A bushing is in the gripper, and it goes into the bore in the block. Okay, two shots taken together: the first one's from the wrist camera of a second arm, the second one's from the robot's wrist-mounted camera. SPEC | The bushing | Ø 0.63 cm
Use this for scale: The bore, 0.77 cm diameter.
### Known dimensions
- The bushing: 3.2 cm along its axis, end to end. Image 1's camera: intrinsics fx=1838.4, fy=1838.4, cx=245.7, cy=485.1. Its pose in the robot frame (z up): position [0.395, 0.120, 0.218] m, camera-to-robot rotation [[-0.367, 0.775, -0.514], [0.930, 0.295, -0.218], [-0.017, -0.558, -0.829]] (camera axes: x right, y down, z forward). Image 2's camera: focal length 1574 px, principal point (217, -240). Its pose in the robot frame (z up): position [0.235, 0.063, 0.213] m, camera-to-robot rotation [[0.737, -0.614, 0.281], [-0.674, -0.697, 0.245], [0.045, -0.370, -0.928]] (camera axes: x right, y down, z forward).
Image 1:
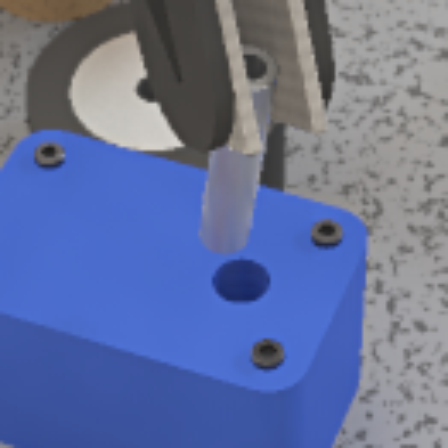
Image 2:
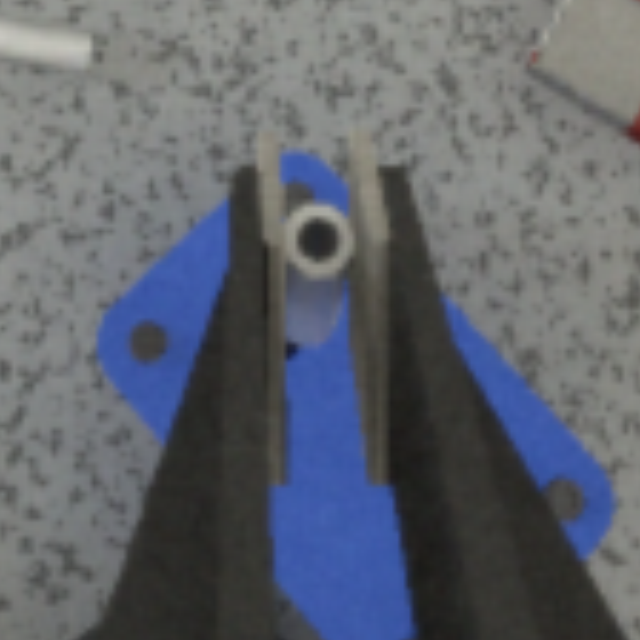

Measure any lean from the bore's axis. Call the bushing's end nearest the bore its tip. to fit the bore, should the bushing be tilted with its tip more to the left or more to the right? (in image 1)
right

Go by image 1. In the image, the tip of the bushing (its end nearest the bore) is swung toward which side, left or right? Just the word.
left

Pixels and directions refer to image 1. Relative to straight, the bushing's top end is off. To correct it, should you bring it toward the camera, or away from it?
away

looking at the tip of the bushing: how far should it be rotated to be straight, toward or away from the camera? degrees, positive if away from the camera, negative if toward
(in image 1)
-6°

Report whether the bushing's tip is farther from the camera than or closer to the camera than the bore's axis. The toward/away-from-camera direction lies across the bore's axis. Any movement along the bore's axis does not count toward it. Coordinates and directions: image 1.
Closer

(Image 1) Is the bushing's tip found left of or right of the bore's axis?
Left

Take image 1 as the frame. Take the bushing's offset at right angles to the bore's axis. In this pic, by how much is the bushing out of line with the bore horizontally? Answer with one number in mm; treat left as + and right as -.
+2.0 mm
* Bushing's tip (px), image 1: (223, 233)
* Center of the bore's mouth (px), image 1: (241, 280)
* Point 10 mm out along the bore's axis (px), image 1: (239, 230)
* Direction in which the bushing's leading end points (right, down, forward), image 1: [-0.10, 0.47, 0.88]
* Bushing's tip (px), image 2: (306, 314)
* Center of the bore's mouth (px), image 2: (273, 325)
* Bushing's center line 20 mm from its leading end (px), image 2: (313, 270)
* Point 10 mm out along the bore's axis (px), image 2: (281, 321)
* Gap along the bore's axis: 11.2 mm
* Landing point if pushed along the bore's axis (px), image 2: (296, 318)
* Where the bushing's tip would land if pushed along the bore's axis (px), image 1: (226, 291)

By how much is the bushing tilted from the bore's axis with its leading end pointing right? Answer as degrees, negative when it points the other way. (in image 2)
4
